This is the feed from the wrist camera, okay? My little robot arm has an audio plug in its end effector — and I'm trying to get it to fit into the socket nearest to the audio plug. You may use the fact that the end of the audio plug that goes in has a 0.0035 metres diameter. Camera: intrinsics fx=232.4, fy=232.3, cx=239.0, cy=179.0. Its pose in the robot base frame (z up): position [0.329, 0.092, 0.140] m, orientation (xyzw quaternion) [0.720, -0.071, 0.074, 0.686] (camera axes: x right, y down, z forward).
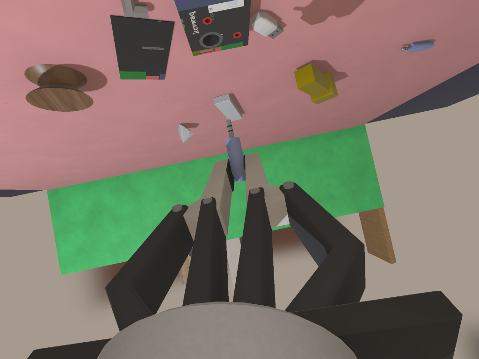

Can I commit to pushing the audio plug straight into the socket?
Yes. It's lined up and straight, so guide it straight in.

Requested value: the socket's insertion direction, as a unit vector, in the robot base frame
[0.00, 0.00, -1.00]

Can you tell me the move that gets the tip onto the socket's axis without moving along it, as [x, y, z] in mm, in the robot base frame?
[-0.1, 0.0, 0.0]

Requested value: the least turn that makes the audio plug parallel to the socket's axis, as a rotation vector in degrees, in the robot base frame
[0, 0, 0]

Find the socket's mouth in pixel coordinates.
(207, 20)

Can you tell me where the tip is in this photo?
(228, 120)

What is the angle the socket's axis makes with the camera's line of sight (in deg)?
52

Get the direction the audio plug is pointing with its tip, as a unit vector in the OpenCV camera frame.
[-0.20, -0.98, 0.05]

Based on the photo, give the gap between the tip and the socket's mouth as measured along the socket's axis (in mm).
74

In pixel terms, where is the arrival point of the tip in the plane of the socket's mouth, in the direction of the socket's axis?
(207, 20)
